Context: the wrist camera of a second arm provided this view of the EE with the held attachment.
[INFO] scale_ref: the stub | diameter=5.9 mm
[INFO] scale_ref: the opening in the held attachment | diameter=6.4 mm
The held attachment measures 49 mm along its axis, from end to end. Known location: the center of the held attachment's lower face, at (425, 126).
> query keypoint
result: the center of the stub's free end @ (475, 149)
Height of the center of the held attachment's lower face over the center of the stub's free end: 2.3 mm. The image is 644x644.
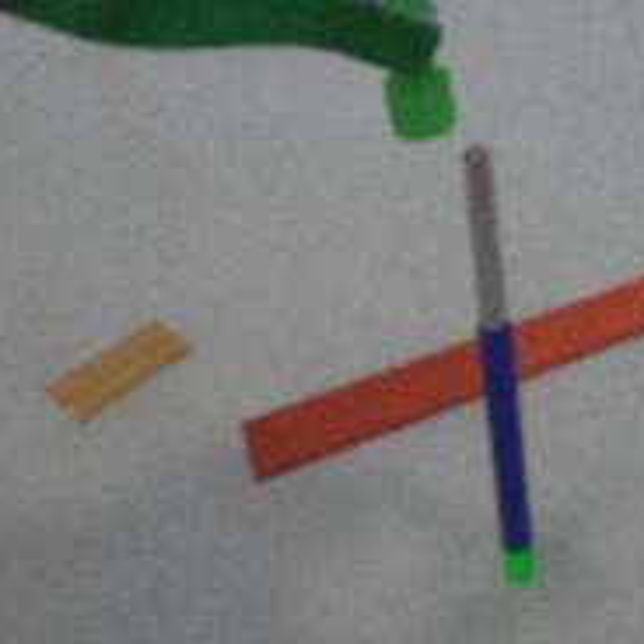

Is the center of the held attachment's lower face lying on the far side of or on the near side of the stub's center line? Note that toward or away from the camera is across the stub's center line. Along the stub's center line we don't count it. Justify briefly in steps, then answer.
Leading end at (425, 126), stub at (475, 149)
Gap along the axis ≈ 2.3 mm
Pushed straight on, it lands at (426, 136)
Its miss has a component of 19.3 px to the far side
Scale that way ≈ 2.52 px/mm
Offset = 19.3 / 2.52 = 7.7 mm
=> Far side
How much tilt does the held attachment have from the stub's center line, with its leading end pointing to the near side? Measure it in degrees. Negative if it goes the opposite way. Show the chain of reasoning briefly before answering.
If it were straight, the held attachment would be seen about 61° from end-on
It's seen about 62° from end-on
Its upper end leans 62 - 61 = 1° to the far side, so its leading end points to the near side
=> 1
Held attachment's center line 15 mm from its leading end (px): (412, 59)
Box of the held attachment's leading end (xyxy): [392, 110, 457, 142]
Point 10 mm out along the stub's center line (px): (471, 104)
